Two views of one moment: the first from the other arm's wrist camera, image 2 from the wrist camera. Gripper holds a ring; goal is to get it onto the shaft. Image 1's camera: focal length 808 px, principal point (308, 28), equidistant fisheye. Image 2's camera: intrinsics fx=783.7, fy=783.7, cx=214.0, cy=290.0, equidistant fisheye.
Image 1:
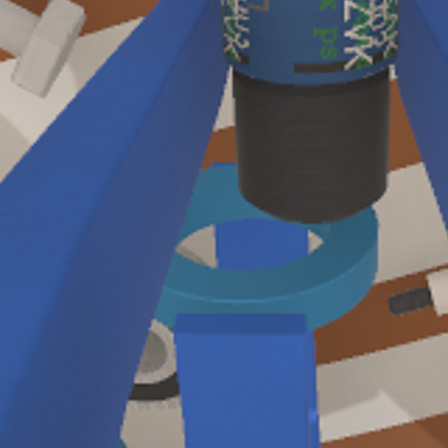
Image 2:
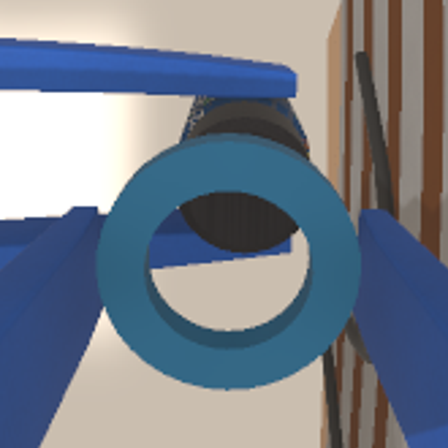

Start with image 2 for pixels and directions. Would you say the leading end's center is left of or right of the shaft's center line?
left

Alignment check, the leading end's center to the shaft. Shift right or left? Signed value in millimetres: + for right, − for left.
2.9

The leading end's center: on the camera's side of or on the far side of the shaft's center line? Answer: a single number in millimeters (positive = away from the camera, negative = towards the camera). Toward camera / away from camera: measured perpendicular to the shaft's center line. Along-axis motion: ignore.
10.5

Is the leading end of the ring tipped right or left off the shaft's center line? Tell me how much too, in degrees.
0 degrees

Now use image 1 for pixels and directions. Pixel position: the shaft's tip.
(313, 191)

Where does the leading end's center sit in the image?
(247, 222)

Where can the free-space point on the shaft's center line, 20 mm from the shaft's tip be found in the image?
(314, 291)

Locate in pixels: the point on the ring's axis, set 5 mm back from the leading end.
(249, 248)

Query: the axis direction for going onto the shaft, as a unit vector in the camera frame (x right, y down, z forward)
[-0.02, -0.95, -0.31]

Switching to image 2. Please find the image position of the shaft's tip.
(245, 189)

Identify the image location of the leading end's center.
(228, 257)

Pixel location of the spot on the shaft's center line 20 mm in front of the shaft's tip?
(247, 224)

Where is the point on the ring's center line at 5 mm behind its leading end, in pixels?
(228, 268)

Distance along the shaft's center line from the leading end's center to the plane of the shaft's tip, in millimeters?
4.2 mm

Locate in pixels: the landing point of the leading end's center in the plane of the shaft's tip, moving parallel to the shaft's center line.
(228, 249)

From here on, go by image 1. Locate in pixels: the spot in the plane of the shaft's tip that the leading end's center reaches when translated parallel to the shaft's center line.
(246, 200)

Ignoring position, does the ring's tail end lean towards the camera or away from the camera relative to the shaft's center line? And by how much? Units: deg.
0 degrees
